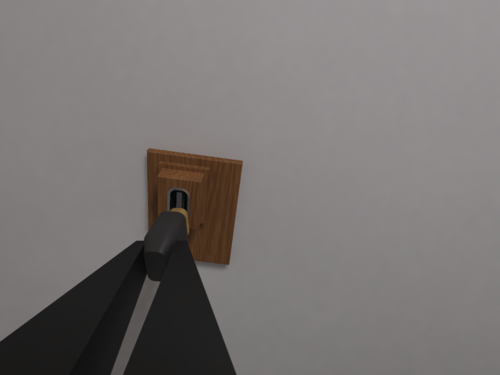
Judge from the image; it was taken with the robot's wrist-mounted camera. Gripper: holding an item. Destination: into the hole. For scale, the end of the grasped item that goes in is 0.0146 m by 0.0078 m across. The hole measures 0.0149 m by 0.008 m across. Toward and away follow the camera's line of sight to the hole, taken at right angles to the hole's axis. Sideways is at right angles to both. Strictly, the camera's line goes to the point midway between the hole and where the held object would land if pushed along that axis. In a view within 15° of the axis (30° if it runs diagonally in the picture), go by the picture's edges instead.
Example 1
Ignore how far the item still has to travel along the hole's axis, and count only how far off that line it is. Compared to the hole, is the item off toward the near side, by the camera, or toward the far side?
Toward the far side, 4 mm.
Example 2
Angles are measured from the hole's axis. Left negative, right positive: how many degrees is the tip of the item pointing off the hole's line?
4°
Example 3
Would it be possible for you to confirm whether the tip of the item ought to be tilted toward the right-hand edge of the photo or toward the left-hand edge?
It ought to be tilted toward the left-hand edge.
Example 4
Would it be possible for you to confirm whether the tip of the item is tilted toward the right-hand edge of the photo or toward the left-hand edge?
It is tilted toward the right-hand edge.
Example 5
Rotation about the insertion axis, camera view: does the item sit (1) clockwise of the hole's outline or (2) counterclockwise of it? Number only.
2
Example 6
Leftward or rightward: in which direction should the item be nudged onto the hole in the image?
Leftward
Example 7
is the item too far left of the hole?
no
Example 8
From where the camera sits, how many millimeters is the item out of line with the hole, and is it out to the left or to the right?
4 mm, to the right
